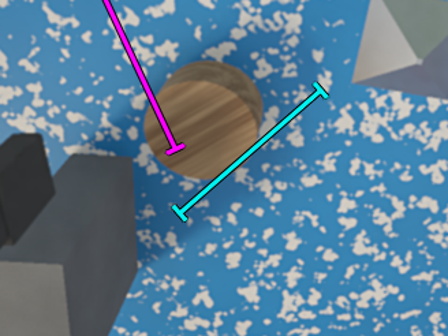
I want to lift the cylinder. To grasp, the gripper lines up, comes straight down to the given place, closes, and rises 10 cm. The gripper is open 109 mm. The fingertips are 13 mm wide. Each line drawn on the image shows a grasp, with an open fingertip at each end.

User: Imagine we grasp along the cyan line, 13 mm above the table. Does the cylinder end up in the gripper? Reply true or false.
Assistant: false
